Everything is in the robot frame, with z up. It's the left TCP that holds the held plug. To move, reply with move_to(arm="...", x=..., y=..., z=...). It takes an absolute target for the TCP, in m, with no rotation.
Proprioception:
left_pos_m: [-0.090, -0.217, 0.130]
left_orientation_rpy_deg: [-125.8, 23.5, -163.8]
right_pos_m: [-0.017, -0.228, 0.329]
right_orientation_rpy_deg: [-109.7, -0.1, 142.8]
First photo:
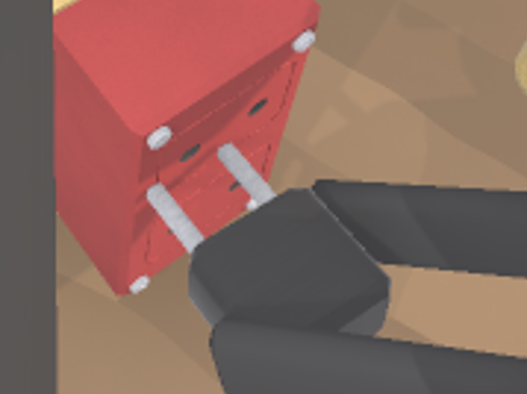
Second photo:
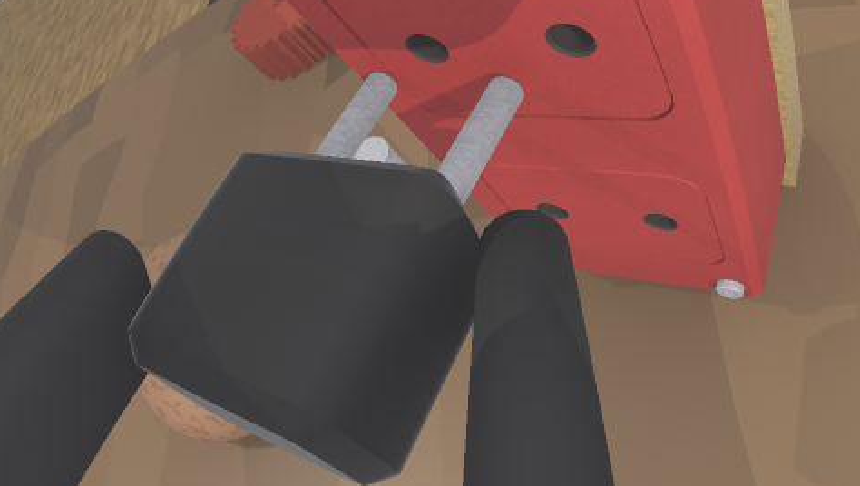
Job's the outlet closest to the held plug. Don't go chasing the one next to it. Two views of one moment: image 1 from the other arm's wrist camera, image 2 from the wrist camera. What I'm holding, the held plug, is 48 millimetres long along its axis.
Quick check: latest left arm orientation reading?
[-125.8, 23.5, -163.8]
